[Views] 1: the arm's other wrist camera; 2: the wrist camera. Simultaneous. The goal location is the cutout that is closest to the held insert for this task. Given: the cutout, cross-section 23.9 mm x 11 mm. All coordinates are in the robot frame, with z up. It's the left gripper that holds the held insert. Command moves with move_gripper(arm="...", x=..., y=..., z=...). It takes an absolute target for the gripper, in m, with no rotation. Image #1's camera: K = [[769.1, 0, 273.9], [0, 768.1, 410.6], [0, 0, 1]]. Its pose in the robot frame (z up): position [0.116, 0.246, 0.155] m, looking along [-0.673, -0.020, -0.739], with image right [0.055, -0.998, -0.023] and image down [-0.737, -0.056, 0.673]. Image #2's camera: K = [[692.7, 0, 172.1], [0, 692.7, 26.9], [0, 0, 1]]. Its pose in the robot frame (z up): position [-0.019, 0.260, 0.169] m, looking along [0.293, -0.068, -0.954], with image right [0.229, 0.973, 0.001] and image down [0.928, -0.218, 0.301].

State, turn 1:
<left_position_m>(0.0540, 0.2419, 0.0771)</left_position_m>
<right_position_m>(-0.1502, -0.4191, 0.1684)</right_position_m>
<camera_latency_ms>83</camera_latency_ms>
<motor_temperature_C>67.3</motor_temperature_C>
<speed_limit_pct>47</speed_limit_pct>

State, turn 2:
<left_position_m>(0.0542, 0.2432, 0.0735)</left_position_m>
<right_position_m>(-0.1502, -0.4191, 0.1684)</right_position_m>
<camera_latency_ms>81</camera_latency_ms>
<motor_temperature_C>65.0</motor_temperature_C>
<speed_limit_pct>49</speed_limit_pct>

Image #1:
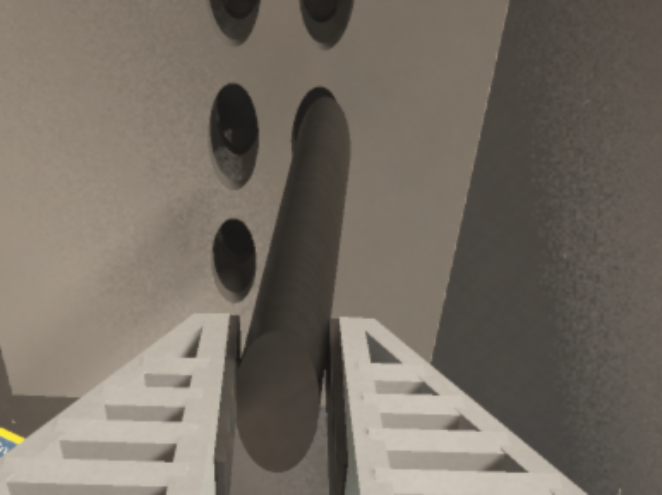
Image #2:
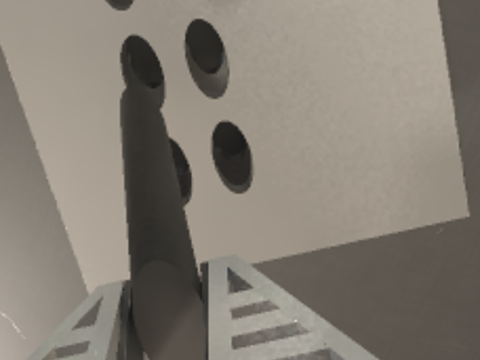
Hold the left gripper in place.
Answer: move_gripper(arm="left", x=0.0542, y=0.2432, z=0.0735)
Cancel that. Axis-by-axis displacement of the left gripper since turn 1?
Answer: (0.0002, 0.0013, -0.0036)
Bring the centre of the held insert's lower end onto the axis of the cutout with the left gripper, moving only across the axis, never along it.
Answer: move_gripper(arm="left", x=0.0484, y=0.2435, z=0.0735)
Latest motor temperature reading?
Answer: 65.0 C
